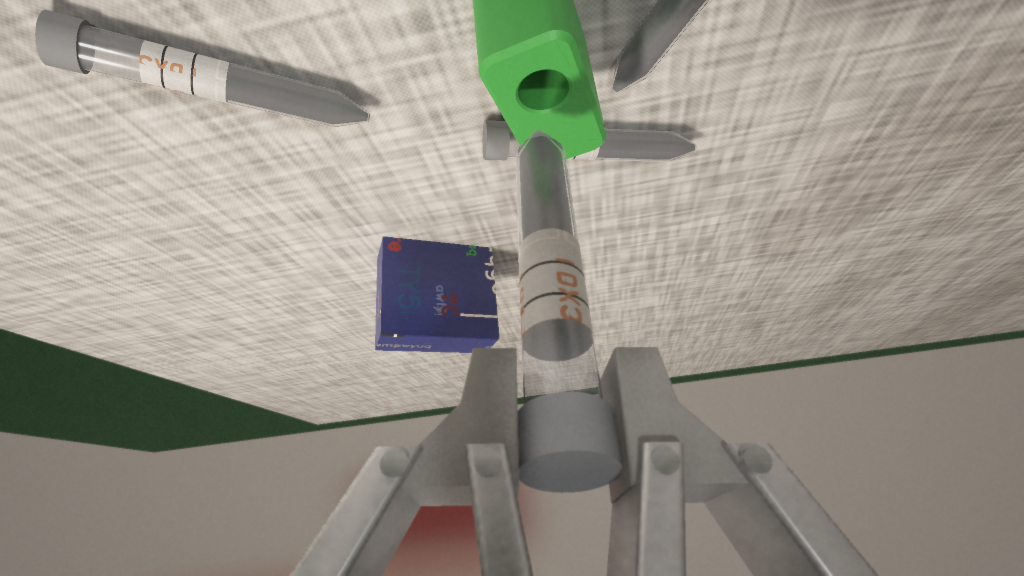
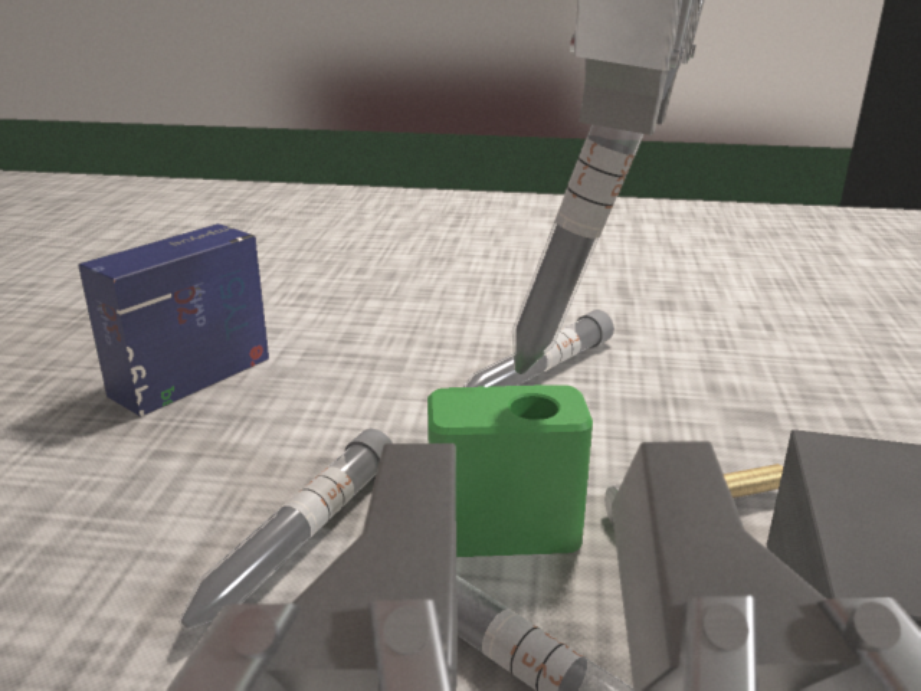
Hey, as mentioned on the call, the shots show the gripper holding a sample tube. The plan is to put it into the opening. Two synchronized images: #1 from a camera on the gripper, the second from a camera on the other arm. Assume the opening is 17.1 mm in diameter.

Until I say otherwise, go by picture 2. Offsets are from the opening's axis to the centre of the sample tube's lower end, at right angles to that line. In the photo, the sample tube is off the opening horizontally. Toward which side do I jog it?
The right side
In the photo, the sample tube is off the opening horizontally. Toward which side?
The left side
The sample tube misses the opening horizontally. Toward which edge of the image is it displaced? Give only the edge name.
left
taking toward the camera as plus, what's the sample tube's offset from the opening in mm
-4.3 mm
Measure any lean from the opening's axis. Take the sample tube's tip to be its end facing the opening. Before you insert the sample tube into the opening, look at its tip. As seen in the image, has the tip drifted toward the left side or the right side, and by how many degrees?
The left side, 17.6 degrees
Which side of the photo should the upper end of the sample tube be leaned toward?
The left.
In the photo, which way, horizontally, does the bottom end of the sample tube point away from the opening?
Left
